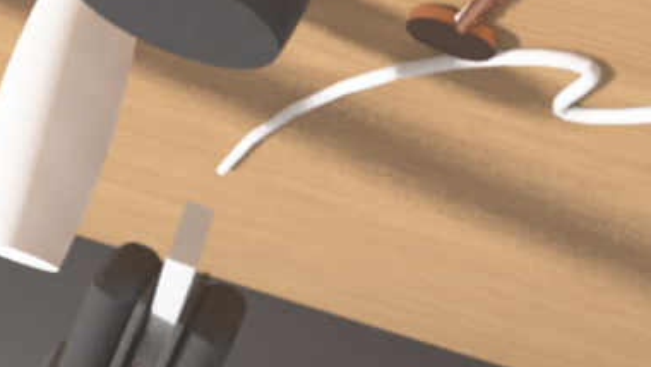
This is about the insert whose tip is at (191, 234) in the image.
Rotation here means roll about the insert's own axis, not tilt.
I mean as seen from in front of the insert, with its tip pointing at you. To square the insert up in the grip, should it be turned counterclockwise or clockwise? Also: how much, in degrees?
clockwise, 7°
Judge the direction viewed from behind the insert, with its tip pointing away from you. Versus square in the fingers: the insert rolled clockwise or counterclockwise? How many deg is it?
clockwise, 7°
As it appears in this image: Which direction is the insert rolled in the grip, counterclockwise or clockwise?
counterclockwise
